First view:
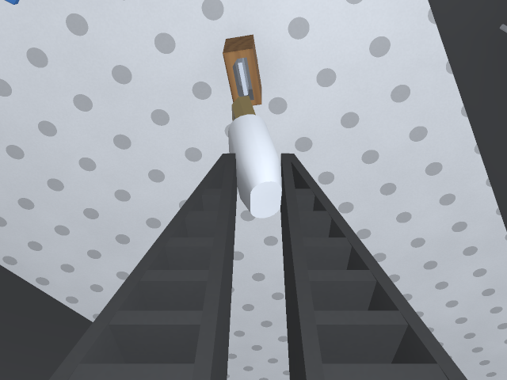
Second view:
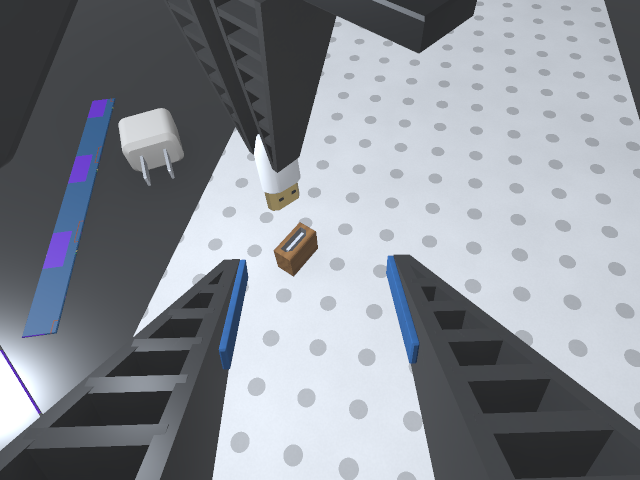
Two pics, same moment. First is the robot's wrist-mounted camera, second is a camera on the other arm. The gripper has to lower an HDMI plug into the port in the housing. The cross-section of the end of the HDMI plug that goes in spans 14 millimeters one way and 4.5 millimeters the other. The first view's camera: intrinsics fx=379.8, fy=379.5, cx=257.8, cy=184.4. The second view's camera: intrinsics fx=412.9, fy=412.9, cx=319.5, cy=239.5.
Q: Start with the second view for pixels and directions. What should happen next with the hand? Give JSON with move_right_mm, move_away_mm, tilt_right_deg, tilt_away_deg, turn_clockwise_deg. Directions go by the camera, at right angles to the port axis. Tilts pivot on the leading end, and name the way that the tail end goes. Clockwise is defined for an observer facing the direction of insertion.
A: {"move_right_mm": 0.7, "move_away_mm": 0.2, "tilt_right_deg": 0, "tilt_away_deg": -15, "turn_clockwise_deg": -9}
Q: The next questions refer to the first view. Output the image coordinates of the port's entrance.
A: x=243, y=80
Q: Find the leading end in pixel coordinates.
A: x=240, y=118
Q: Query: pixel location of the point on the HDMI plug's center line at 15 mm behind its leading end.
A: x=251, y=155
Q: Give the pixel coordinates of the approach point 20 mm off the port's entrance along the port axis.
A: x=240, y=108
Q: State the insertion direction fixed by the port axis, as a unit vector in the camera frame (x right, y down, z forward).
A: [0.00, -0.62, 0.79]
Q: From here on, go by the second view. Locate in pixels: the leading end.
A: x=285, y=202
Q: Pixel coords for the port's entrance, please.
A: x=295, y=240
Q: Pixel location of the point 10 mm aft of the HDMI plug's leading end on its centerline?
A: x=281, y=181
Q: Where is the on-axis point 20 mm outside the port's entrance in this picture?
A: x=289, y=213
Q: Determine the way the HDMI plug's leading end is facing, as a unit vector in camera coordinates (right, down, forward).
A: [0.11, 0.74, 0.66]
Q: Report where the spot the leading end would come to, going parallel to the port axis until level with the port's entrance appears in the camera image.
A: x=293, y=240
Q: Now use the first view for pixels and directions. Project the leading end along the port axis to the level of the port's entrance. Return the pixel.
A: x=243, y=78
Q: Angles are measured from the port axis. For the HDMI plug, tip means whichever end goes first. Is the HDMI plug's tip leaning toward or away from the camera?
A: It's leaning toward the camera.
